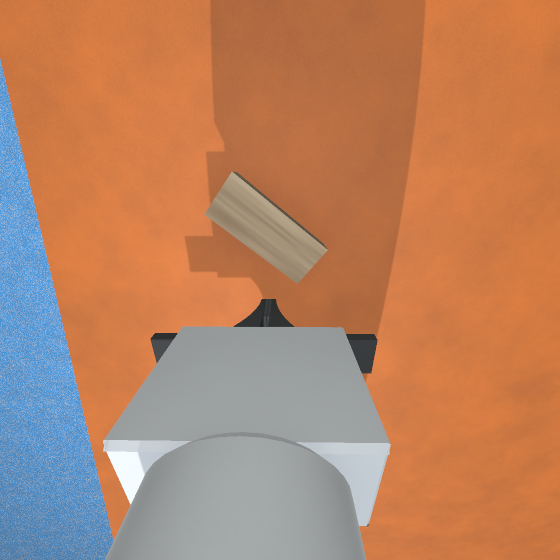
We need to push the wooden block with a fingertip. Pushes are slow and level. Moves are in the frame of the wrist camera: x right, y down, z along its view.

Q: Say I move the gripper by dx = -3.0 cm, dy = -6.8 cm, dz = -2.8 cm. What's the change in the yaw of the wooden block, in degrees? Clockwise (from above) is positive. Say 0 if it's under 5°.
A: 20
